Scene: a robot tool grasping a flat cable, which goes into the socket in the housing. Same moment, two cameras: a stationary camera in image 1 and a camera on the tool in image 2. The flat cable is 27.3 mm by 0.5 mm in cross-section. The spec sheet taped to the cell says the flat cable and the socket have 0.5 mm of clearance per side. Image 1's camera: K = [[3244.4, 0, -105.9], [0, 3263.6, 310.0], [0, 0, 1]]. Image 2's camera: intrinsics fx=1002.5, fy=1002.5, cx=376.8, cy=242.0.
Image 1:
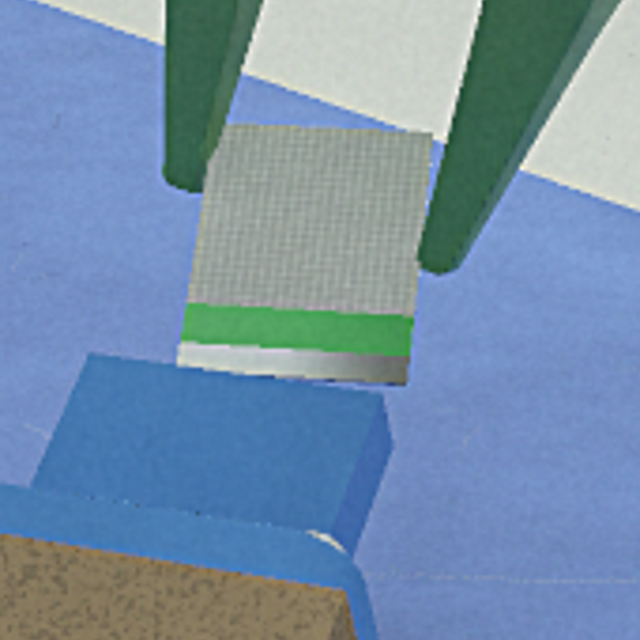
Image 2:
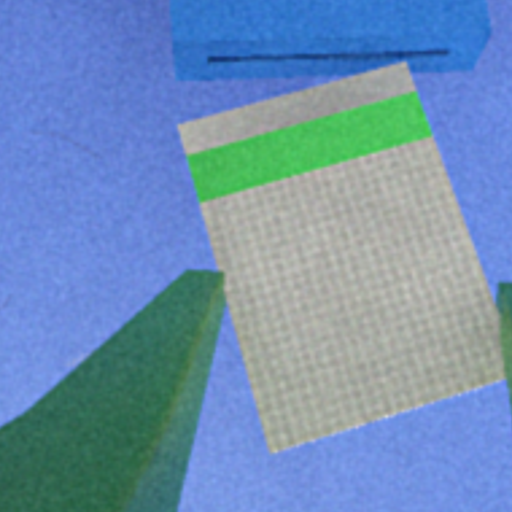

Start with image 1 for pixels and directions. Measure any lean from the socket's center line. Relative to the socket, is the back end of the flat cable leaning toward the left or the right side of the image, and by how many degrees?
Toward the left side, 11 degrees

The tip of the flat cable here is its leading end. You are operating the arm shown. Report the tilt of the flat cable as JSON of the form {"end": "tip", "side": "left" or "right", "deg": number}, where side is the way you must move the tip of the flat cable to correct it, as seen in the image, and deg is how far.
{"end": "tip", "side": "left", "deg": 11}

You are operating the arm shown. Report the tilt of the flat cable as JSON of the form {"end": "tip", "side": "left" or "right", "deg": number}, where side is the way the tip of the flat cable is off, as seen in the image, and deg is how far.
{"end": "tip", "side": "right", "deg": 11}

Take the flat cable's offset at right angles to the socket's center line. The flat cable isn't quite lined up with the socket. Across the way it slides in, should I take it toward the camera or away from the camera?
away

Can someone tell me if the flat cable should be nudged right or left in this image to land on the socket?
It should be nudged left.

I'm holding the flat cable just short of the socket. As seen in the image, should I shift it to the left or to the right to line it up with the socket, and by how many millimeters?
To the left, 4.6 mm

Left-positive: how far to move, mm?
4.6 mm
